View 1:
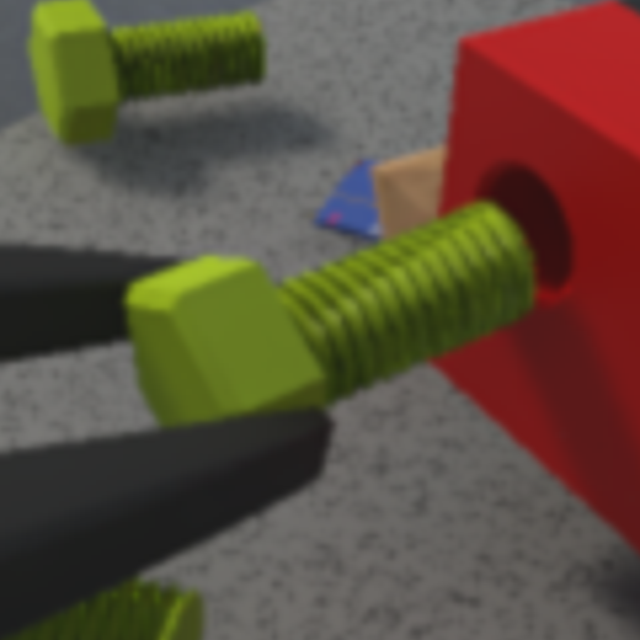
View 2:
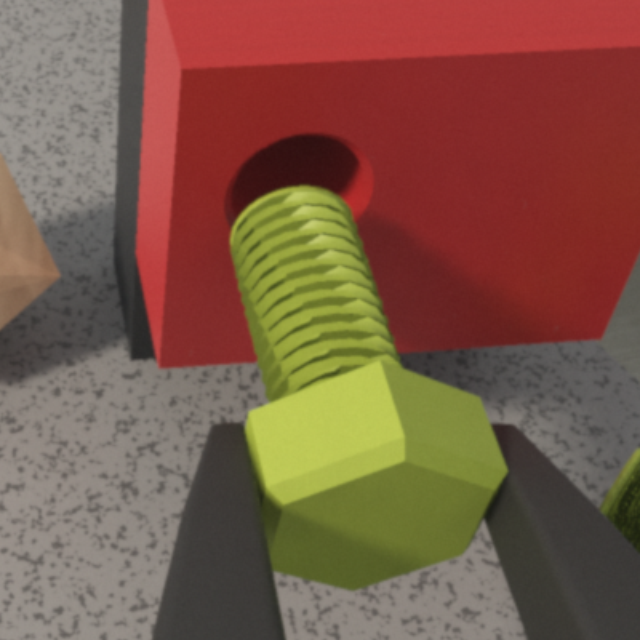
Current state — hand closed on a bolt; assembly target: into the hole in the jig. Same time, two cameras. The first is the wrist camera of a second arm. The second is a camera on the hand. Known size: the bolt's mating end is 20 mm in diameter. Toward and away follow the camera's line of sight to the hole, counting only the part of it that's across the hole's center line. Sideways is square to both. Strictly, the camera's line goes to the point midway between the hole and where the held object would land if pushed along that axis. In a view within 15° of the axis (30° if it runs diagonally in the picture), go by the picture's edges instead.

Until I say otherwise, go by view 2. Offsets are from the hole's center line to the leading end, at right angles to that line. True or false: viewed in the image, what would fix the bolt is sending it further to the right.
True
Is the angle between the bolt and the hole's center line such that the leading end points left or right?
Right
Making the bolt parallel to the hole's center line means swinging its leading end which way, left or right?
Left
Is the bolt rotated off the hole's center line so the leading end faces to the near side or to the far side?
Near side
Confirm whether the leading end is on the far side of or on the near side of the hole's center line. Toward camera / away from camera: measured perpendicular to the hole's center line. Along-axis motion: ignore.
Far side
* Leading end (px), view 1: [498, 261]
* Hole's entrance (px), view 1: [521, 236]
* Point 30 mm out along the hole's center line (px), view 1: [360, 292]
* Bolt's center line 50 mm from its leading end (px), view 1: [218, 382]
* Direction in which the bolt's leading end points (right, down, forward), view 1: [0.82, -0.37, 0.43]
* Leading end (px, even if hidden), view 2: [289, 230]
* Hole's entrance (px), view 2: [298, 195]
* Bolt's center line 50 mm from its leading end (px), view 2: [365, 490]
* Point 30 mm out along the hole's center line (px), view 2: [344, 327]
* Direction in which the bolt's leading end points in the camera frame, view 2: [-0.10, -0.78, 0.62]
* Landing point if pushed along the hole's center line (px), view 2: [286, 219]
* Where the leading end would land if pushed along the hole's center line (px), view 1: [512, 256]
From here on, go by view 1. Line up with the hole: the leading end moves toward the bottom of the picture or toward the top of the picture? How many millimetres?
Up, 3 mm
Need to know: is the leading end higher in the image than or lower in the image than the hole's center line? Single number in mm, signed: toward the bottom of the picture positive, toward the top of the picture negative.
3
